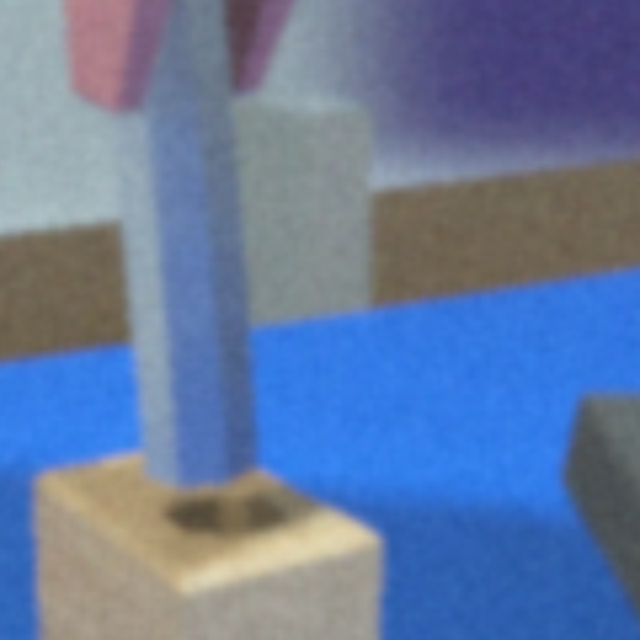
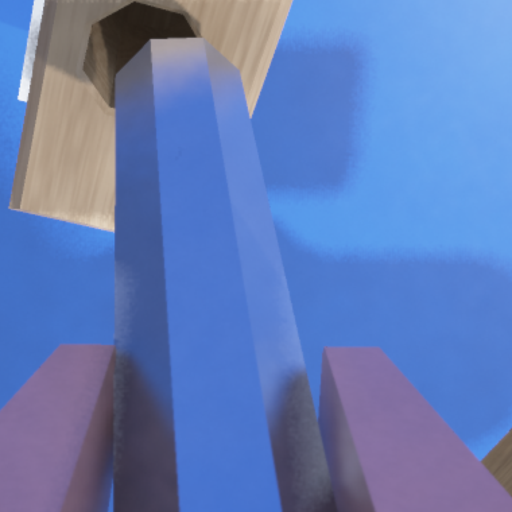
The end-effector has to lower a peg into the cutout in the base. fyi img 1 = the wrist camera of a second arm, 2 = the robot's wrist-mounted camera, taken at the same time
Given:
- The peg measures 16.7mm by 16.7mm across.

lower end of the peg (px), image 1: (202, 462)
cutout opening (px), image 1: (226, 510)
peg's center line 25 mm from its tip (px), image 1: (189, 301)
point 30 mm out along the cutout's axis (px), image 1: (224, 318)
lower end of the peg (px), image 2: (178, 95)
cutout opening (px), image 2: (144, 65)
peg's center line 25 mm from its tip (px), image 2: (189, 200)
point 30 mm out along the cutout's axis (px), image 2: (131, 179)
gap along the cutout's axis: 9 mm
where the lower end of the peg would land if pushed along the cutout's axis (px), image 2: (179, 65)
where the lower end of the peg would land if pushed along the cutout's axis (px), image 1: (202, 520)
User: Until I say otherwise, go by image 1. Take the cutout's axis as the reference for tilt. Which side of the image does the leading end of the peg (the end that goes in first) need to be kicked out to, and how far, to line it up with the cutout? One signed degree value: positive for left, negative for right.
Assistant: 3°
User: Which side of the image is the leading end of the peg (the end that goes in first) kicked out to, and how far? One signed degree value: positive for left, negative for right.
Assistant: -3°
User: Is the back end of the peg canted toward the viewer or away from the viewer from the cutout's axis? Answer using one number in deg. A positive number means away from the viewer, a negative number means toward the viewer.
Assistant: -3
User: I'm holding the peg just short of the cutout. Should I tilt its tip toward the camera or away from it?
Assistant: Toward the camera.
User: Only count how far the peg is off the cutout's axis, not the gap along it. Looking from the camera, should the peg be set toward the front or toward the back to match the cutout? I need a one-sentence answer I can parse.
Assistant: It should be set toward the back.
